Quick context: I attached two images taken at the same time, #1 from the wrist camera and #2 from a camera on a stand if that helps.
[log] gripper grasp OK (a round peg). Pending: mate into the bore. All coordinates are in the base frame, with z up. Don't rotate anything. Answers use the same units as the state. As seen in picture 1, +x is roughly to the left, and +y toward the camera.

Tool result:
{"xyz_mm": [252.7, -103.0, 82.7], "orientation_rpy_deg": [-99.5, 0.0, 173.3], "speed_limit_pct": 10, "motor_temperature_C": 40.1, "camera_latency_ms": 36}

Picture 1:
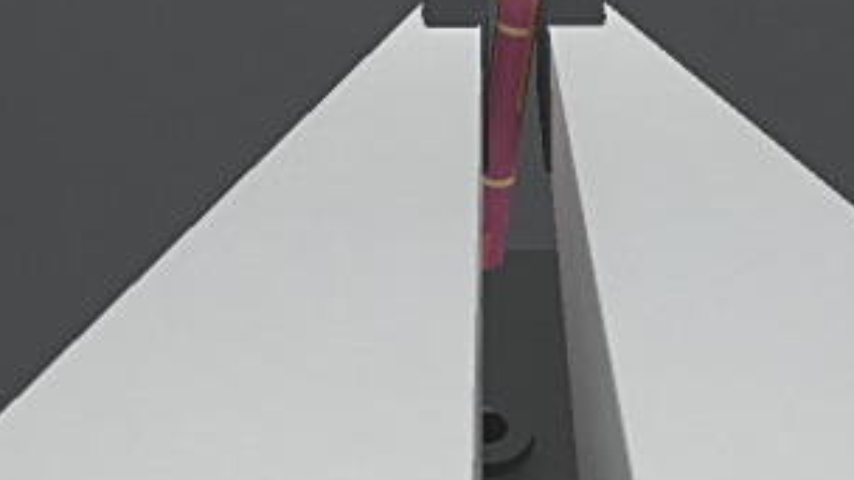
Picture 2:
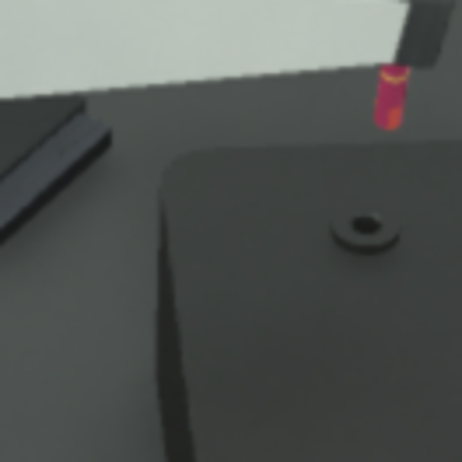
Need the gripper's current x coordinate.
252.7 mm
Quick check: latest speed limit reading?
10%
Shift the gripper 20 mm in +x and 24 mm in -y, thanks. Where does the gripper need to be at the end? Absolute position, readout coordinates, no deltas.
[272.7, -127.0, 82.7]
